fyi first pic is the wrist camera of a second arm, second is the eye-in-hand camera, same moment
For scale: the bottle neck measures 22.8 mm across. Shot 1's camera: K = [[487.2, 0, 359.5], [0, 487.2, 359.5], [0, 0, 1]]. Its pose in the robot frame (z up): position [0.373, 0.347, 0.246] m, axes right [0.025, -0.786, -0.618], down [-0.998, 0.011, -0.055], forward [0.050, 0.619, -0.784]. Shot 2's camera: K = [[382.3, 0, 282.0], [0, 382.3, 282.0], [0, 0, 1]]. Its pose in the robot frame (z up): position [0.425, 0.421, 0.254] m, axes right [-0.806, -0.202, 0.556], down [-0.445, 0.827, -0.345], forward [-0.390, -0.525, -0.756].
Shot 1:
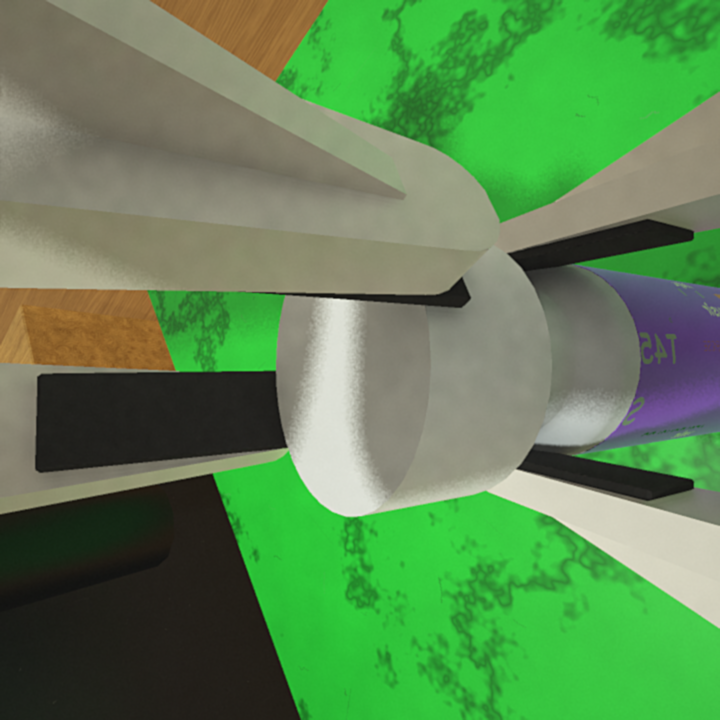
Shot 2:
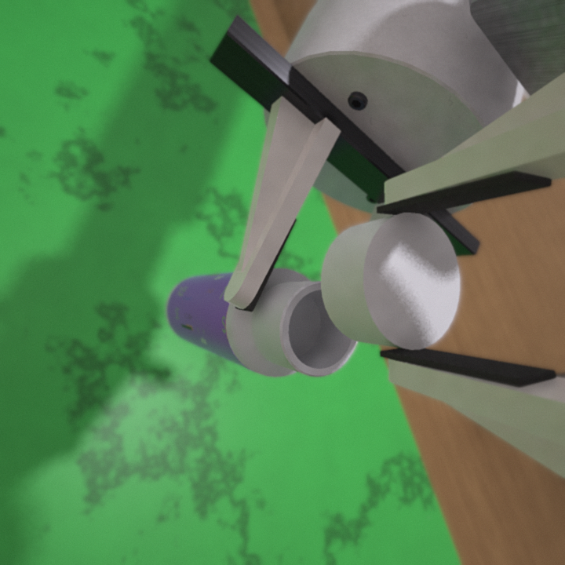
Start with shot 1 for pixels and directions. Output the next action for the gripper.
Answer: Shift the grasped cap 0.7 mm toward the top of the picture and 12.5 mm to the far side. Then guide it straight on.
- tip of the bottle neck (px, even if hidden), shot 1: [433, 359]
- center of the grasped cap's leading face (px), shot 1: [444, 365]
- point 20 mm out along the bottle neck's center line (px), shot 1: [299, 359]
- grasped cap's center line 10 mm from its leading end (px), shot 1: [364, 364]
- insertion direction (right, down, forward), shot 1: [0.85, 0.00, 0.52]
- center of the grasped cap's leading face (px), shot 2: [368, 283]
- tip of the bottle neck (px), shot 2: [322, 329]
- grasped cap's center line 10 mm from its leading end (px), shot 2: [402, 281]
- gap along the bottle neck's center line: 8.9 mm
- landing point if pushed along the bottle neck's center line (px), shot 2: [343, 283]
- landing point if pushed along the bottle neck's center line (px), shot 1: [503, 365]
